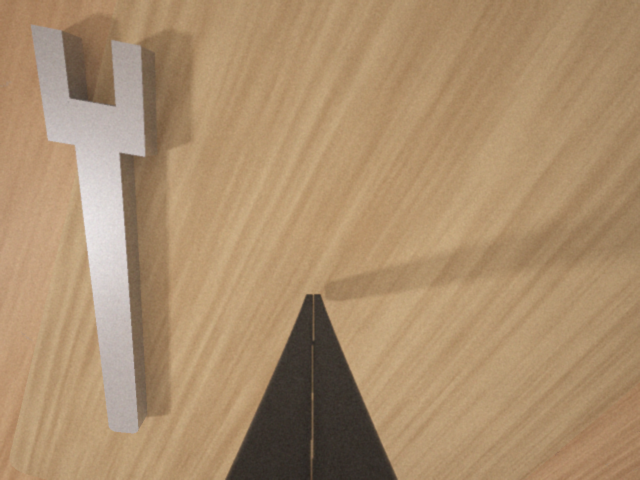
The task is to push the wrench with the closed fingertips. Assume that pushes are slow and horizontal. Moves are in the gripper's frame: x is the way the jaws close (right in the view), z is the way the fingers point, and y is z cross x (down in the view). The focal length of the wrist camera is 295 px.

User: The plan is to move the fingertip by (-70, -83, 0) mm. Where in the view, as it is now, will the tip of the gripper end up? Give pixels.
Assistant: (70, 55)

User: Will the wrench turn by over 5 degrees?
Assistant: Yes

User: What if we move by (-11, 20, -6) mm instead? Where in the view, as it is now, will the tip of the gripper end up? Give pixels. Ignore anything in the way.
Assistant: (284, 352)

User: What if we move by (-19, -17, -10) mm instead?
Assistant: (257, 275)
